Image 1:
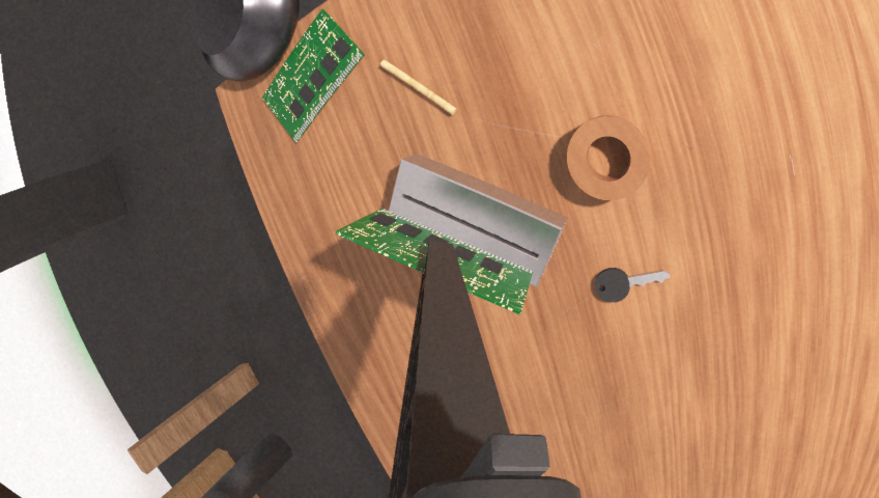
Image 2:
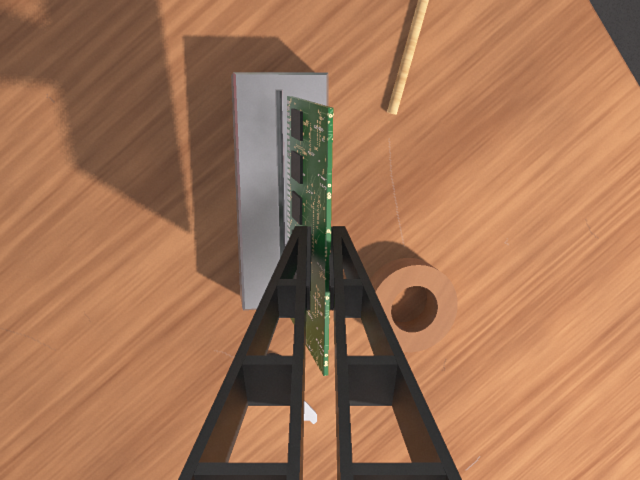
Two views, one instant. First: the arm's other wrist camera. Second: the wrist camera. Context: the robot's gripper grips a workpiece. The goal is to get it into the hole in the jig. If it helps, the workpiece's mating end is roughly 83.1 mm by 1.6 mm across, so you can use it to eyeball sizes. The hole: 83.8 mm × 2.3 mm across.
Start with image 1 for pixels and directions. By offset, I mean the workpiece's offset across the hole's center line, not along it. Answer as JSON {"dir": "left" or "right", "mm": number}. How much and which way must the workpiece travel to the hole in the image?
{"dir": "left", "mm": 2.1}

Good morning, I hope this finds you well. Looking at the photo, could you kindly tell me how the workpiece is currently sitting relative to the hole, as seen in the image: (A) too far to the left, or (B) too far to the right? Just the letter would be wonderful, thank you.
B

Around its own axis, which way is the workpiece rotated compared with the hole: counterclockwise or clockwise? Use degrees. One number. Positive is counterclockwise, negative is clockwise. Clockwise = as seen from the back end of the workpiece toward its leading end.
0.0

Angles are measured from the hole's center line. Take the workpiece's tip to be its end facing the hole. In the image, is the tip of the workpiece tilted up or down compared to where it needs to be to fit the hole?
down

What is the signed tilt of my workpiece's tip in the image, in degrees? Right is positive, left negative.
-6.8°

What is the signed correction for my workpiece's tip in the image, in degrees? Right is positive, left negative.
6.8°

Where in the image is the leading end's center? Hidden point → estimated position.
(455, 239)

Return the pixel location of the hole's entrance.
(467, 224)

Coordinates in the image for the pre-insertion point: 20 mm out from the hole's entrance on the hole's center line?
(453, 236)

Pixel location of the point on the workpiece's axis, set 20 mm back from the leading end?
(443, 251)

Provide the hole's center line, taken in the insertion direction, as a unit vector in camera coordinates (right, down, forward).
[0.41, -0.36, 0.84]

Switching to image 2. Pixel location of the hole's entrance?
(281, 196)

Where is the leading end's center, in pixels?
(289, 211)

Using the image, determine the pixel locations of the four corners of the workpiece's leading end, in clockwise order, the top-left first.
(286, 101), (291, 101), (291, 309), (287, 309)

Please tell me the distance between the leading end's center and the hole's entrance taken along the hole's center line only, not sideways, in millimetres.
23.1

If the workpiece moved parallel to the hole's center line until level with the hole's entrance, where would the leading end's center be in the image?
(281, 202)

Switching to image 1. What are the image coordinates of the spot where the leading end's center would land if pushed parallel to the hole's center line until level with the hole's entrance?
(471, 226)
